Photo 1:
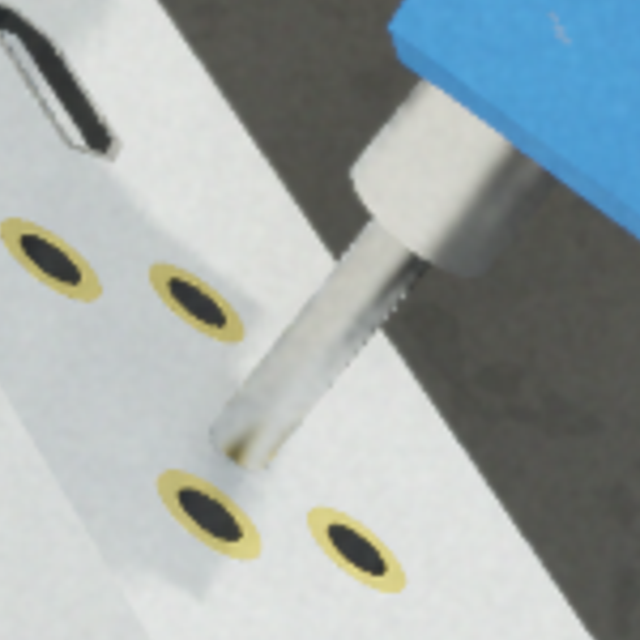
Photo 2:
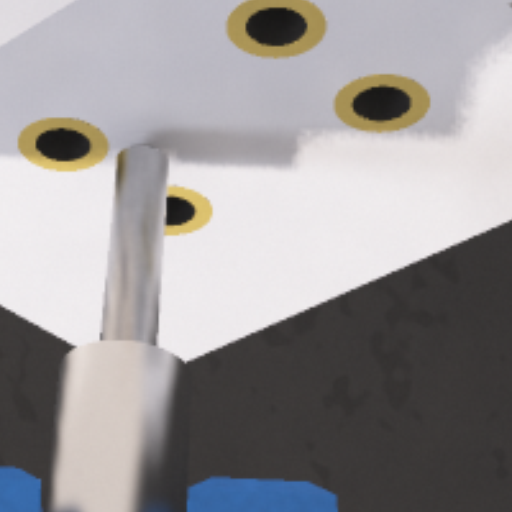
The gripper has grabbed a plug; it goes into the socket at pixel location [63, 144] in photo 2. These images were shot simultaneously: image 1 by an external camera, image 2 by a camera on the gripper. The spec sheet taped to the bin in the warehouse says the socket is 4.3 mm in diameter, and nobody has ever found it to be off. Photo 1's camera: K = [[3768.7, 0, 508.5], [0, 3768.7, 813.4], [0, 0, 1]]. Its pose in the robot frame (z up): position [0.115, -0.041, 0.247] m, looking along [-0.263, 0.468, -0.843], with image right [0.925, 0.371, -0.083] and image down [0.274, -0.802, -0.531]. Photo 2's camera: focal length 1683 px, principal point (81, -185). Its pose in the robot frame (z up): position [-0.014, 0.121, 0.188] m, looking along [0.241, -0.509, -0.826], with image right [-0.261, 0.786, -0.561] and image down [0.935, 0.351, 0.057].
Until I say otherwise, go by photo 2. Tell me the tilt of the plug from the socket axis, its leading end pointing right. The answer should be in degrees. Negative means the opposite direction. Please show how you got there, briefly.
Leading end at (143, 154)
20 mm back along its center line: (123, 401)
If it were straight, that would be at (137, 402)
The difference has a component of 13.2 px left
At about 14.86 px/mm, that's 13.2 / 14.86 = 0.9 mm
Its tail end leans asin(0.9 / 20) = 3° that way, so its leading end points right
=> 3

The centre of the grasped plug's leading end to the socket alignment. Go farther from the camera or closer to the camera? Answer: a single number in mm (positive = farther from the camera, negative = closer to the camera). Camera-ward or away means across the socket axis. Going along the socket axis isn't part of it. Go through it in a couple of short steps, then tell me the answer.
Photo 2: leading end at (143, 154), socket at (63, 144)
Photo 1: leading end at (232, 452), socket at (209, 515)
Let g be the gap along the axis, d the offset away from photo 2's camera, and s the offset to the right in photo 2
s ≈ 6.2 mm
In photo 2 it looks 0.3 mm out along the axis: 0.82 g + 0.58 d - 0.02 s = 0.3
In photo 1 it looks -1.2 mm across the axis (right is positive): 1.0 d - 0.06 s = -1.2
Solving: g = 1.1 mm, d = -0.8 mm
=> 0.8

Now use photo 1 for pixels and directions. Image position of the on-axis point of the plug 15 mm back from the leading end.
(388, 258)

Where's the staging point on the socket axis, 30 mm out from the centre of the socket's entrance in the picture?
(542, 99)

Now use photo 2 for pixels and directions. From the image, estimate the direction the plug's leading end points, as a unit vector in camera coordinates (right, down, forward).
[0.09, -0.69, 0.72]

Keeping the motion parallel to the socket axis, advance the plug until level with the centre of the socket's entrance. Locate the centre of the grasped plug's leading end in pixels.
(143, 142)

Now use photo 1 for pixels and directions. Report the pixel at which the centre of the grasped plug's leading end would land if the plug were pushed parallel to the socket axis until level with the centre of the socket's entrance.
(220, 467)
